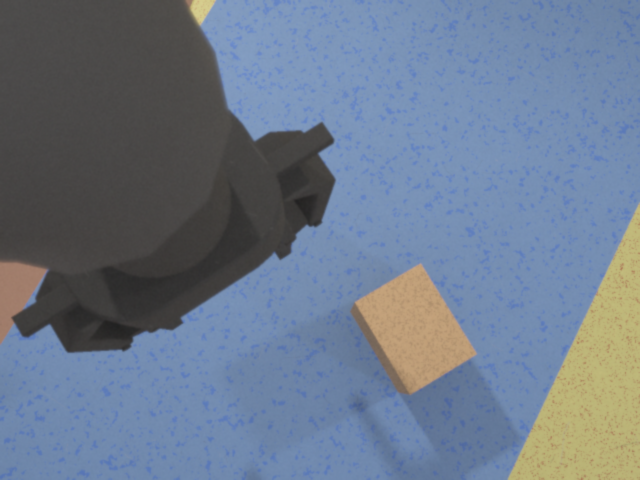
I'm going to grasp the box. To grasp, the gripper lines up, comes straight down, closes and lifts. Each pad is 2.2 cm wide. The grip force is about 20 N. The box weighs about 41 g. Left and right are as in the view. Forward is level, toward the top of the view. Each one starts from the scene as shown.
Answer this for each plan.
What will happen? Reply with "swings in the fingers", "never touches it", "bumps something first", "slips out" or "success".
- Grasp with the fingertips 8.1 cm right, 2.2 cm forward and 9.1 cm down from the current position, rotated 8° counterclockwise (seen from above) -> never touches it
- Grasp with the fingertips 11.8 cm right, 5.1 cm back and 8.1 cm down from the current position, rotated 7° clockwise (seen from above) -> success
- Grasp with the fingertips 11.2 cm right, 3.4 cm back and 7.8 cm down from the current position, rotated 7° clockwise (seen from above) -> success
